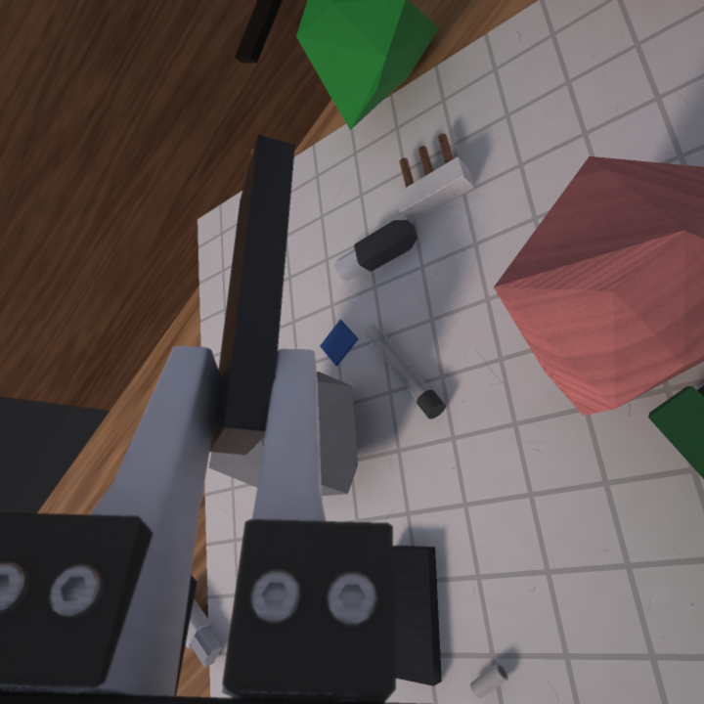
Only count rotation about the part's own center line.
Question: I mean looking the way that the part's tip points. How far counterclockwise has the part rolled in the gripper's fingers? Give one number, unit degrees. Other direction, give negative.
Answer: -20
